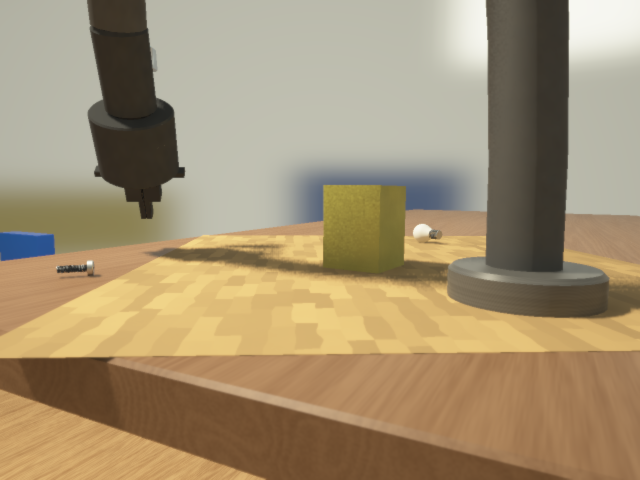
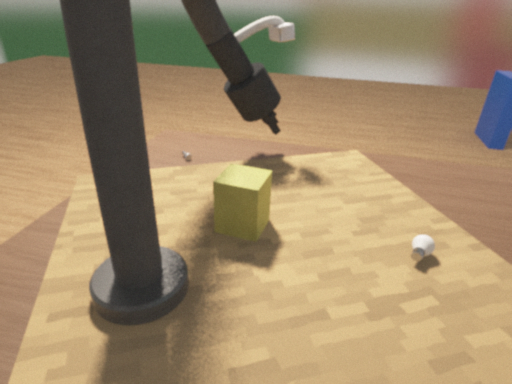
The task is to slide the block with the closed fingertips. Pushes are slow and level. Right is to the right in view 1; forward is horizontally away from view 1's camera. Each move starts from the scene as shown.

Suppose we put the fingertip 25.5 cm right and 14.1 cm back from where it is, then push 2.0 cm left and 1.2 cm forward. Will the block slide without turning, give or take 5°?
No

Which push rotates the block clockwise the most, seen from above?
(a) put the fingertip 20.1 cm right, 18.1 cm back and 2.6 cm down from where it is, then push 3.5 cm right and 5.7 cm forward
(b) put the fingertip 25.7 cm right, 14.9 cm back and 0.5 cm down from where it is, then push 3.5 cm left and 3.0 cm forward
(b)

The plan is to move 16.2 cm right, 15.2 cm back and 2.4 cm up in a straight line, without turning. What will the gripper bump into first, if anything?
Nothing

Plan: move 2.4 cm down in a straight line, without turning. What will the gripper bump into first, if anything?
Nothing
